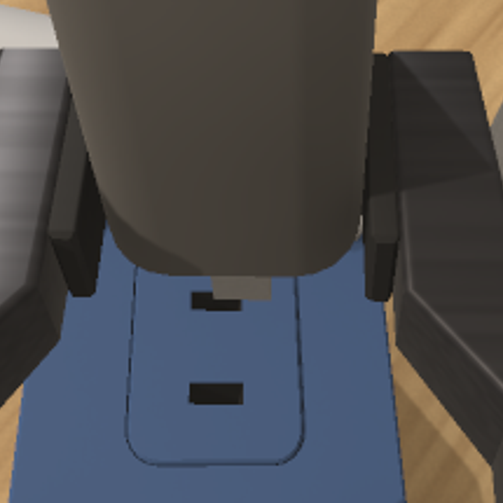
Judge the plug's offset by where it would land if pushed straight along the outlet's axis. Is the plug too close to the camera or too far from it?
Too close
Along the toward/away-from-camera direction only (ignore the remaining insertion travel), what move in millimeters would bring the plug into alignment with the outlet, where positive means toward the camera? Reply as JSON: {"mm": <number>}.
{"mm": -3.5}
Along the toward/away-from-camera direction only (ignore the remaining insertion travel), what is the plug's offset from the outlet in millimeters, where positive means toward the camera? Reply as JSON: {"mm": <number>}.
{"mm": 3.5}
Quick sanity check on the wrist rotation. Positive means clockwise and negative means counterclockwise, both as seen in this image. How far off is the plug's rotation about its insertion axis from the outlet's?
3°
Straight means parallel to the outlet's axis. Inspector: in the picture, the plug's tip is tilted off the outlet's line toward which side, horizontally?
Right
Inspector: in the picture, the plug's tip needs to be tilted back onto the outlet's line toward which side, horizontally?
Left
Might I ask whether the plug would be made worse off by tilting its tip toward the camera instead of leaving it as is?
No
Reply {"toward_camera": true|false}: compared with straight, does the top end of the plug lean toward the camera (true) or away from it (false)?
{"toward_camera": true}
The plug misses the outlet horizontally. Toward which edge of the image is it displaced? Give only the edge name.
right
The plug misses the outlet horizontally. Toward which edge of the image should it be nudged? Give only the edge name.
left
